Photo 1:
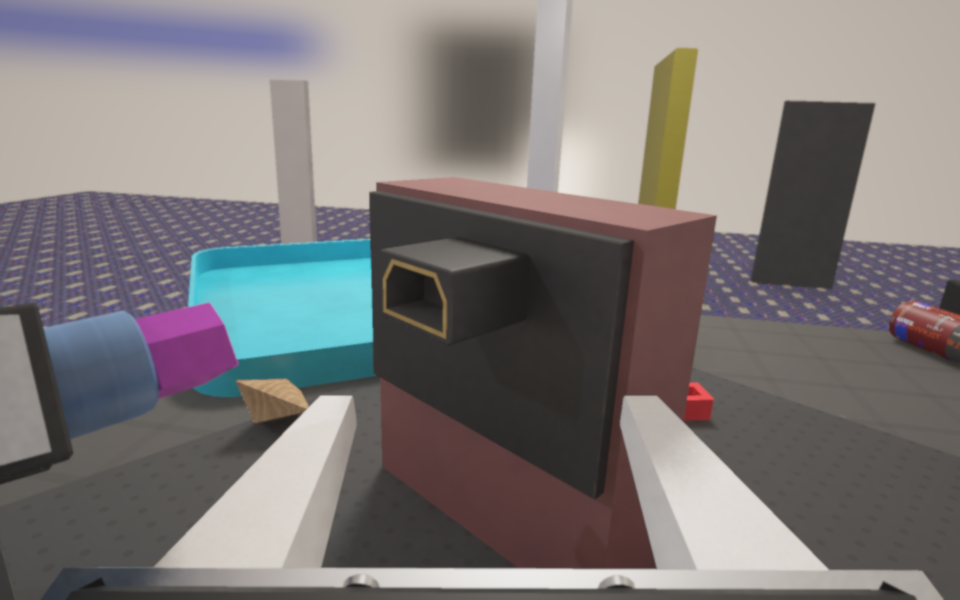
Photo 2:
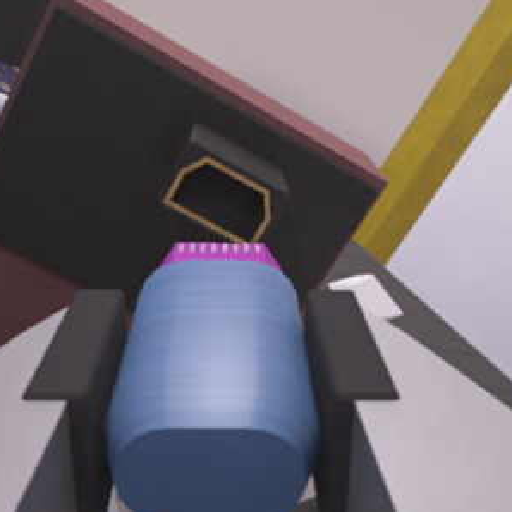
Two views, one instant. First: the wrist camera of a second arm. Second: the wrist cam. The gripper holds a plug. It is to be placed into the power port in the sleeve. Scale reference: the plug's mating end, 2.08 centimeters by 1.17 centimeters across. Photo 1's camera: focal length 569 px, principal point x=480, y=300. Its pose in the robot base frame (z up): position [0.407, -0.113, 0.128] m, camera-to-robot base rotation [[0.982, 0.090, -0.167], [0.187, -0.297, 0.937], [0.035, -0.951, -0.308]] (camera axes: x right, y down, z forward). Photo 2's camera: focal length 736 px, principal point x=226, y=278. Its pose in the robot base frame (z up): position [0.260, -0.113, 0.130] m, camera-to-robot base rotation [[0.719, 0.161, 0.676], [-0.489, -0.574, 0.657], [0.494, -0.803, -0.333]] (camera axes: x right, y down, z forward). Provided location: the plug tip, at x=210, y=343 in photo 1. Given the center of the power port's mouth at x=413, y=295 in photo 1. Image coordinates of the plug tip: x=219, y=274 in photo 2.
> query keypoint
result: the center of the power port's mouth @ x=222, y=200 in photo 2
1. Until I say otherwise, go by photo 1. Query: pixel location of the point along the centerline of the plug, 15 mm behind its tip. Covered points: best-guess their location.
x=113, y=370

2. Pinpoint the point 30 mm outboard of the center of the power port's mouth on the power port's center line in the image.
x=290, y=324

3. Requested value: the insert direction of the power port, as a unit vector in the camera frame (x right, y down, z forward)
[0.71, -0.19, 0.68]

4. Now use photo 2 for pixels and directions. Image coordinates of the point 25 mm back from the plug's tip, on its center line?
x=216, y=349

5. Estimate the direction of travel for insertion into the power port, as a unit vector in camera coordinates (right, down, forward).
[0.01, -0.38, 0.92]

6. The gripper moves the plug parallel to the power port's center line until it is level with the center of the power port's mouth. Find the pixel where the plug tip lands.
x=222, y=200

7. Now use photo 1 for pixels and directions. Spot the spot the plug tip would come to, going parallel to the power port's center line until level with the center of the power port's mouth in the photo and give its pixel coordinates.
x=412, y=295

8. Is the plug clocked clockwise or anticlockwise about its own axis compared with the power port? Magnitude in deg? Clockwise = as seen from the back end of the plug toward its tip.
29.6° anticlockwise

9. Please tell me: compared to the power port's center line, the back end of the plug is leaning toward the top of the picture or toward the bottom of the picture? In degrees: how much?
2.3° down

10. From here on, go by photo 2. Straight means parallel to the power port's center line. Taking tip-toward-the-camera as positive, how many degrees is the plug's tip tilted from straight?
2.3 degrees

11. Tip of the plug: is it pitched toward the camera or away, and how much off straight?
Toward, 2.3°
